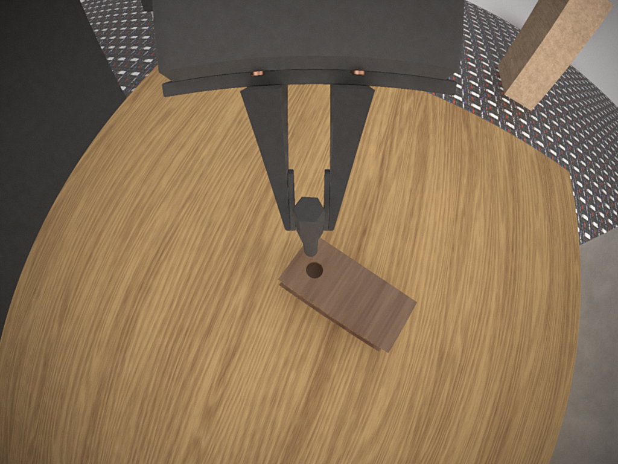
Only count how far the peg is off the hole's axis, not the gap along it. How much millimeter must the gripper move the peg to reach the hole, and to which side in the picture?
6.0 mm to the right

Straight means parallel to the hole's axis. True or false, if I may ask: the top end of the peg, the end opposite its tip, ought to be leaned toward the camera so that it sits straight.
False

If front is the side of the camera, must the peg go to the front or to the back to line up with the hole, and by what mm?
To the front, 9.1 mm.

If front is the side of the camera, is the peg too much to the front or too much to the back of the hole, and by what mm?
Too much to the back, 9.1 mm.

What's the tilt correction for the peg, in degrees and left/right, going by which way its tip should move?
4.1° left

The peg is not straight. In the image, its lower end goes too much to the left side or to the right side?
right

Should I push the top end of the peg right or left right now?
Right
